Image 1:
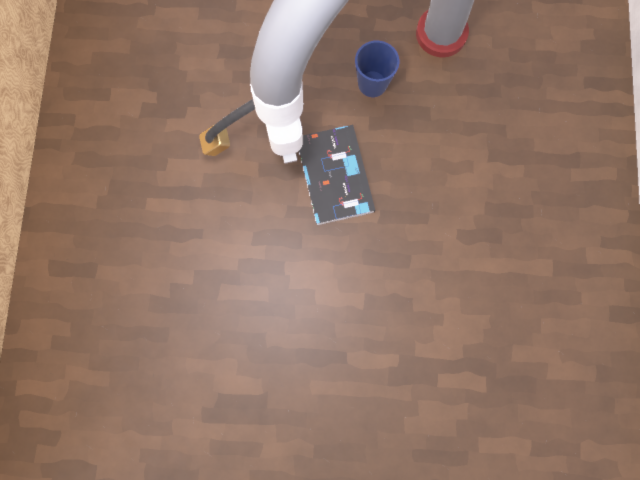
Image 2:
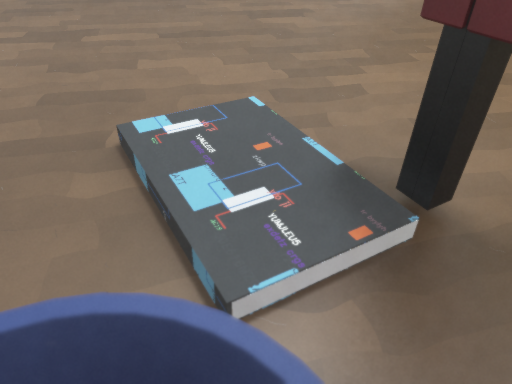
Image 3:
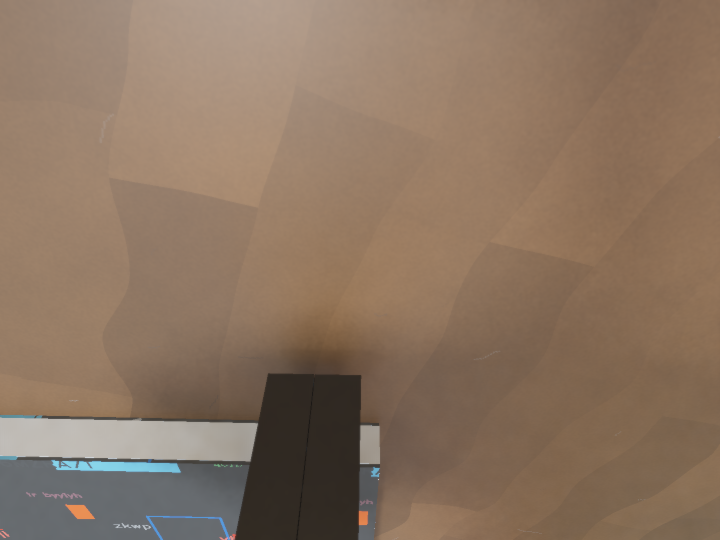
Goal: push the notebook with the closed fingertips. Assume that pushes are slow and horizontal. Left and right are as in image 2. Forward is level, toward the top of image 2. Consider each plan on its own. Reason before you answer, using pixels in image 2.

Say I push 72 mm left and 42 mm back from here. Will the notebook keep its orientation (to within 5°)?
Center of mass: (244, 174)
Path: (423, 194) to (289, 249)
Looking along the push, its line passes 61 mm left of the center of mass.
Pushing on the left turns it clockwise.
Answer: No

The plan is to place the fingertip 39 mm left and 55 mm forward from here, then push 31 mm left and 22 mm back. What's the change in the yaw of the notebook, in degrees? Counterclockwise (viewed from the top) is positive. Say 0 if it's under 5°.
Center of mass: (244, 174)
Path: (331, 139) to (284, 157)
The line of the push goes through the center of mass.
That leaves almost no lever to turn it.
Answer: 0

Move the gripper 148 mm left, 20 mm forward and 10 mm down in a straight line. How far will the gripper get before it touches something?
Path of the gripper's tip: (423, 194) to (147, 181)
Height above the table: 8 mm to -2 mm
After 18 mm, a finger hits the notebook at (363, 176).
Answer: About 18 mm

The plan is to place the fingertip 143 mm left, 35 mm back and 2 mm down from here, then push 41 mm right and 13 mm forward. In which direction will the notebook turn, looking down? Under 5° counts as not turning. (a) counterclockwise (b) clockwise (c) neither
Center of mass: (244, 174)
Path: (129, 237) to (223, 221)
Looking along the push, its line passes 34 mm right of the center of mass.
Pushing on the right turns it counterclockwise.
Answer: a

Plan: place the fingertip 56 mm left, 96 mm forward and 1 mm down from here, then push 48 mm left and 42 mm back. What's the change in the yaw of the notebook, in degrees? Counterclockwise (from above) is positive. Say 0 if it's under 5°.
Center of mass: (244, 174)
Path: (299, 111) to (228, 138)
Looking along the push, its line passes 36 mm right of the center of mass.
Pushing on the right turns it counterclockwise.
Answer: 19
